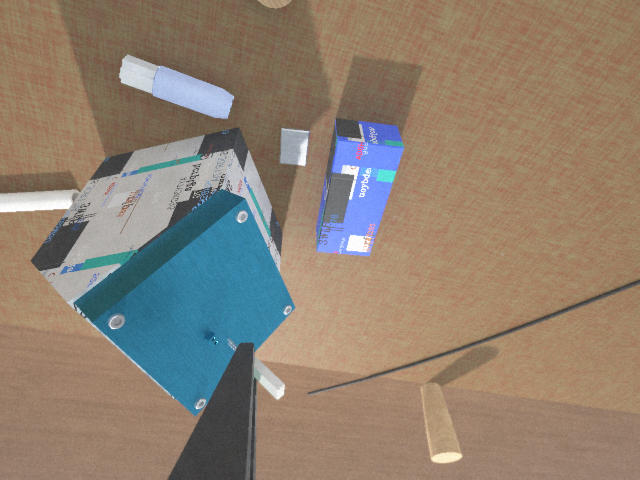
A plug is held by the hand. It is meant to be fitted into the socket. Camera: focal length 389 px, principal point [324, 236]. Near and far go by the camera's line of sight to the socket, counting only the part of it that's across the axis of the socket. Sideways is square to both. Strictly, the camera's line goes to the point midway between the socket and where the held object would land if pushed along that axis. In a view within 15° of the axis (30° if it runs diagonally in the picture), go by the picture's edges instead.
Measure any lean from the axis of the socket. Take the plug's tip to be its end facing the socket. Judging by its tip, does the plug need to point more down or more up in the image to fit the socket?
down
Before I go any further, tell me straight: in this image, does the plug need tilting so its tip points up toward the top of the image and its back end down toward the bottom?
No
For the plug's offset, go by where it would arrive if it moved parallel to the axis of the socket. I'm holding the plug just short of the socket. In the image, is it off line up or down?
up
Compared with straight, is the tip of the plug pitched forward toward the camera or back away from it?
The tip is pitched forward toward the camera.
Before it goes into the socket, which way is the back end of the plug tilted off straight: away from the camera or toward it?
The back end is tilted 6° away from the camera.
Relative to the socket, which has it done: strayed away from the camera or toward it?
toward
